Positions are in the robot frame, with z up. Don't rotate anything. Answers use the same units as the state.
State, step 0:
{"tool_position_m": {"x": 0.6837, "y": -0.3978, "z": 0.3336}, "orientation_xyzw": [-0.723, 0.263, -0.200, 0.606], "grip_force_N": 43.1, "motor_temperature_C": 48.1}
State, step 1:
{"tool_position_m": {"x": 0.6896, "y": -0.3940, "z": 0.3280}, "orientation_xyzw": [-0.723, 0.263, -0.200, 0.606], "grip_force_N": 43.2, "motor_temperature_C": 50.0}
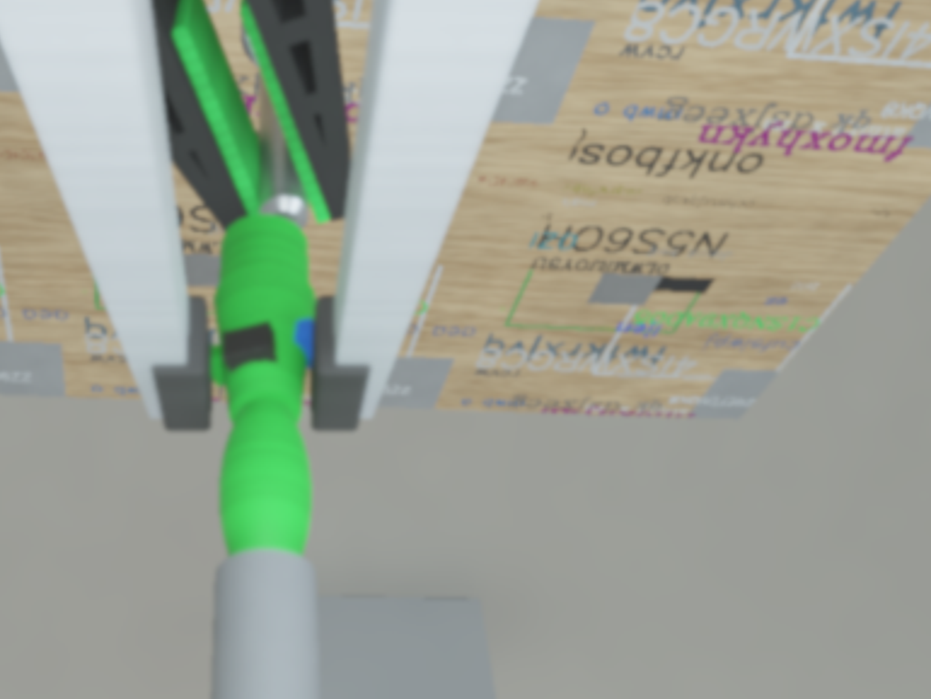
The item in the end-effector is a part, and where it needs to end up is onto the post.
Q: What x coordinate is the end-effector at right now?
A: 0.6896 m
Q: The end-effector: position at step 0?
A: {"x": 0.6837, "y": -0.3978, "z": 0.3336}
